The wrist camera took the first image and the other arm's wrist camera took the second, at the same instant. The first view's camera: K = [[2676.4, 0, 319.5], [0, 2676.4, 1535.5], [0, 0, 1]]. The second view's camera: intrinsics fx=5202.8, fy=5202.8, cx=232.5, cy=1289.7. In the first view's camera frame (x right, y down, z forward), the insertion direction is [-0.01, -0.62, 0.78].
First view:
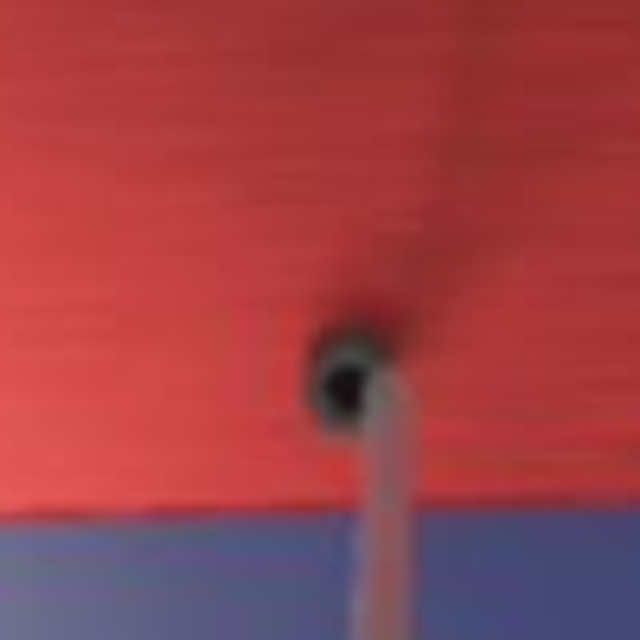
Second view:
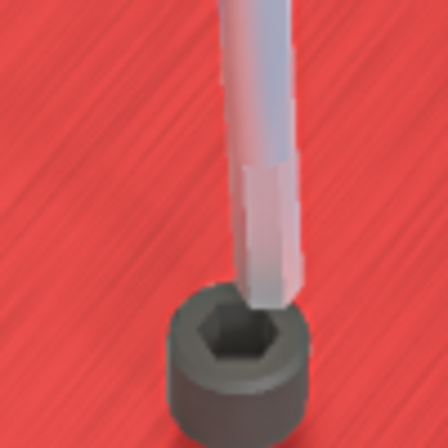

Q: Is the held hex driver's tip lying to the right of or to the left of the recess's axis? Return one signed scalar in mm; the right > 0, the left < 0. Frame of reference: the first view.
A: 3
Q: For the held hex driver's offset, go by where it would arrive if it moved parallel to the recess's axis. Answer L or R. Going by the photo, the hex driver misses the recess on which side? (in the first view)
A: R
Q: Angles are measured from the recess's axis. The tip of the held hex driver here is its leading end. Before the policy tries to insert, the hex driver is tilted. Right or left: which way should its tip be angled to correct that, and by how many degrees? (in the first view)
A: Left, 2 degrees
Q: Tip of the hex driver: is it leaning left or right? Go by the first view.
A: Right.
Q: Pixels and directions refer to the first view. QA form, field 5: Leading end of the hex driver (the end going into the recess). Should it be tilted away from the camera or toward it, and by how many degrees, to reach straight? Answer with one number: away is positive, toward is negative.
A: -2°
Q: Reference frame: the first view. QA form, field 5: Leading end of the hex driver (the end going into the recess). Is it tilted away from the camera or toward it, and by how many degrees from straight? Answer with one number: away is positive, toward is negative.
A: 2°
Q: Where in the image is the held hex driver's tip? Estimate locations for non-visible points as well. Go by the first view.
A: [387, 388]
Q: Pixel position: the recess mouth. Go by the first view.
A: [348, 389]
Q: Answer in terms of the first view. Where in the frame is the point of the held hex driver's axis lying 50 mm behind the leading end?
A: [380, 619]
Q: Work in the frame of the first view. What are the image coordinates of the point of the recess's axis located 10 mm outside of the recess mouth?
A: [351, 433]
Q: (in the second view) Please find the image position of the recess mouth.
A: [238, 331]
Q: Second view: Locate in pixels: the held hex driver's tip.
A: [269, 288]
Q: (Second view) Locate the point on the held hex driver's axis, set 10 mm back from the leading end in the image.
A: [261, 141]
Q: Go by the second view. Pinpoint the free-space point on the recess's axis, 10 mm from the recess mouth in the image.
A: [242, 183]
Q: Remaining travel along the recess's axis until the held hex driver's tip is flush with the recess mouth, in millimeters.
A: 0 mm
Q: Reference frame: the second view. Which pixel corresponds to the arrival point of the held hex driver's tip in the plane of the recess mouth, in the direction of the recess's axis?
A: [268, 291]
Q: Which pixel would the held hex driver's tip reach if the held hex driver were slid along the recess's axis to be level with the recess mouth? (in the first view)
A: [387, 387]
